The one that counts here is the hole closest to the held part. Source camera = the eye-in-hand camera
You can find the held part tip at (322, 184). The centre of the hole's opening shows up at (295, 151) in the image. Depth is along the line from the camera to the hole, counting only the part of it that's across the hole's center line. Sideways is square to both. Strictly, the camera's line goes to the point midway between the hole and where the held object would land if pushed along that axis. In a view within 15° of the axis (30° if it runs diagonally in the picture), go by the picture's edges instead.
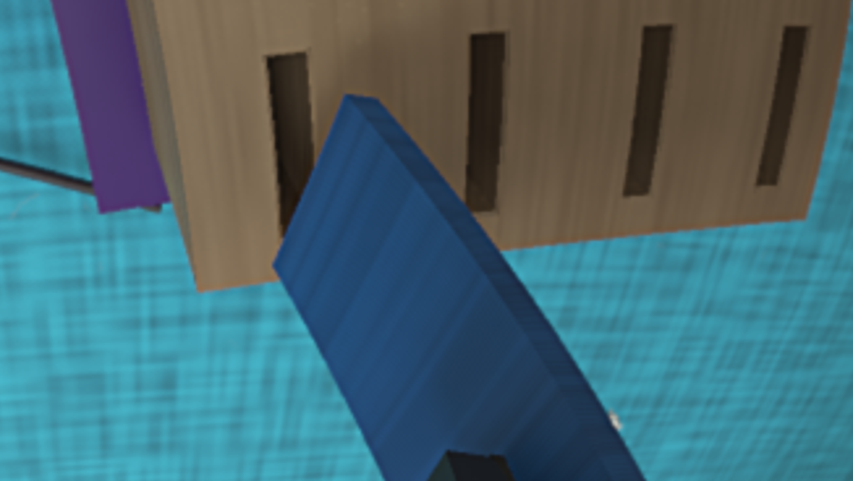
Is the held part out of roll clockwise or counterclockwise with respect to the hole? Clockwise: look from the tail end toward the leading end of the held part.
clockwise

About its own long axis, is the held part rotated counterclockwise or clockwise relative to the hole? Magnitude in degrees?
21° clockwise

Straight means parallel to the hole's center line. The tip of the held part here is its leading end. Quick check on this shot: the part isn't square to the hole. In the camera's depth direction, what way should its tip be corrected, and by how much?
Away from the camera, 13°

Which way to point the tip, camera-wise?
Away from the camera.
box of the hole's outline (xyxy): [267, 53, 318, 240]
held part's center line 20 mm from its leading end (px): (401, 303)
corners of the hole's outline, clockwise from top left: (267, 58), (307, 53), (318, 235), (282, 240)
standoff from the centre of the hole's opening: 8 mm
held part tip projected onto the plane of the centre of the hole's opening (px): (304, 152)
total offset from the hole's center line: 1 mm
